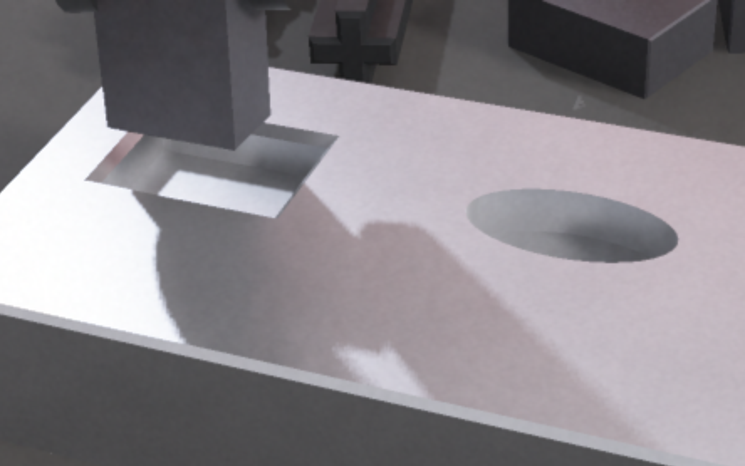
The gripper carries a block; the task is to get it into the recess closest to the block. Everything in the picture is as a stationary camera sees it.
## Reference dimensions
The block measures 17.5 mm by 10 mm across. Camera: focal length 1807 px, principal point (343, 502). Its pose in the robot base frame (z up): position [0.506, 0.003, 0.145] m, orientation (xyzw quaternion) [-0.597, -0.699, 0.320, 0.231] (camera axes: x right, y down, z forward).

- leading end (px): (189, 123)
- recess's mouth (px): (212, 157)
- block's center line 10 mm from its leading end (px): (182, 46)
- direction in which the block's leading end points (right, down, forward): [0.02, 0.79, 0.61]
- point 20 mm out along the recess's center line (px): (194, 12)
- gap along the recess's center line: 5 mm
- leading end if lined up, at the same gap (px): (208, 124)
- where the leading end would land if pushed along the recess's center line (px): (193, 156)
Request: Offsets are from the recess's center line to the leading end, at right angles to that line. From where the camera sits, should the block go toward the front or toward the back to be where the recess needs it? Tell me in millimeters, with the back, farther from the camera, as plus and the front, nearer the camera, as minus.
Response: -1 mm
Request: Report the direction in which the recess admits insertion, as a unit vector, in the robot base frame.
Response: [0.00, 0.00, -1.00]
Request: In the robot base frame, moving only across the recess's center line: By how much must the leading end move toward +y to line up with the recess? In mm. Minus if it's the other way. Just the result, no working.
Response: 2
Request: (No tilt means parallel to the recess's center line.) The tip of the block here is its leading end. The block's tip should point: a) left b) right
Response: b
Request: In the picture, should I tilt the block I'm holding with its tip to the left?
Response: No
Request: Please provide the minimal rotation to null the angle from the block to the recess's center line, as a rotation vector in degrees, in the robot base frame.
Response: [1, 6, 0]
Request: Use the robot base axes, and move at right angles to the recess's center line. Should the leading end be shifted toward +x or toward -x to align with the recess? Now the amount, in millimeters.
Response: 0 mm
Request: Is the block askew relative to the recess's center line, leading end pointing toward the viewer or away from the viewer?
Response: toward
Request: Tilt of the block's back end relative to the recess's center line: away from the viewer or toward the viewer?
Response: away
